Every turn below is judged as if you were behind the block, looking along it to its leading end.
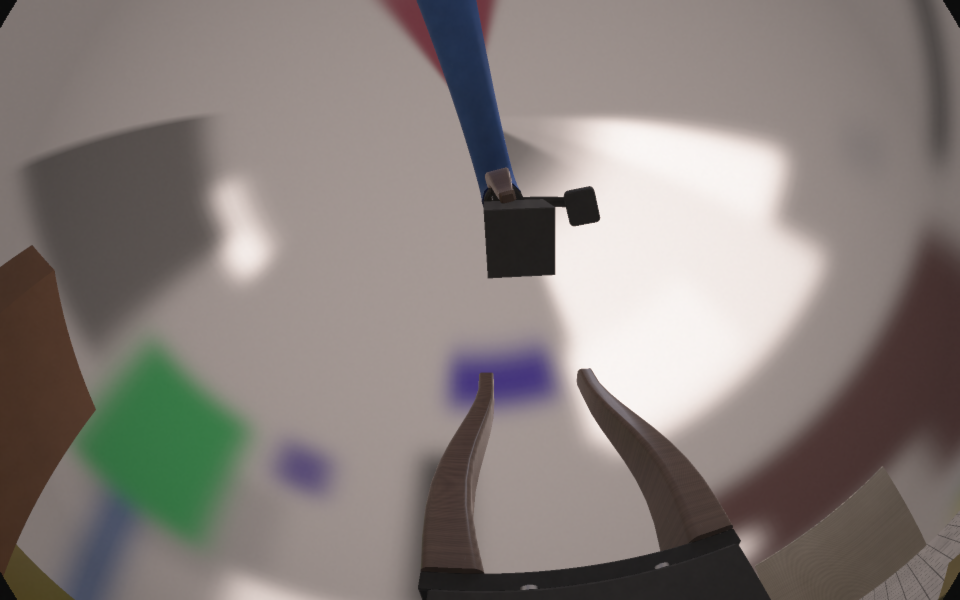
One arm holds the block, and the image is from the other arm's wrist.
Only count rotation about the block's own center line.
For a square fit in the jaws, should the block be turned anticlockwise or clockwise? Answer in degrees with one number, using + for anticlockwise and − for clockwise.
-12
